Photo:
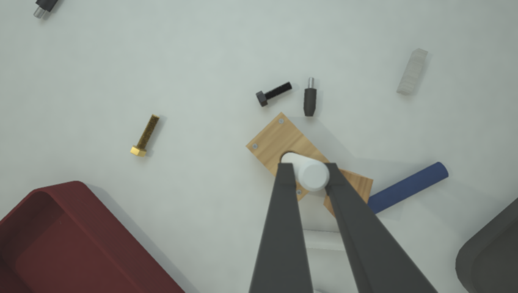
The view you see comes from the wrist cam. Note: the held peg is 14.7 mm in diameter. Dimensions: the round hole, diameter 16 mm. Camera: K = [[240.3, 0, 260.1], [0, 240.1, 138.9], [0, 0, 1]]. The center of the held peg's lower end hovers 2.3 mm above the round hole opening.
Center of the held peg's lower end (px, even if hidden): (290, 161)
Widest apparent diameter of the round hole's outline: 20 px
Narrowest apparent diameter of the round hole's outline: 20 px
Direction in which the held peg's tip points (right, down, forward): [-0.02, 0.01, 1.00]
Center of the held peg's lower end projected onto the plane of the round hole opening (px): (290, 161)
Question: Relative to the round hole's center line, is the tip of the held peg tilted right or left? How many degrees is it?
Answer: 3° left
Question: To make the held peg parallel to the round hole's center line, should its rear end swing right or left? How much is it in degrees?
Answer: 3° left
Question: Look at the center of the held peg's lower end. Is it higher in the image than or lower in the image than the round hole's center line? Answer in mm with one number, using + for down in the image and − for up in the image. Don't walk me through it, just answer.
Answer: 0.0
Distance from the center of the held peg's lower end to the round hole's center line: 0.4 mm
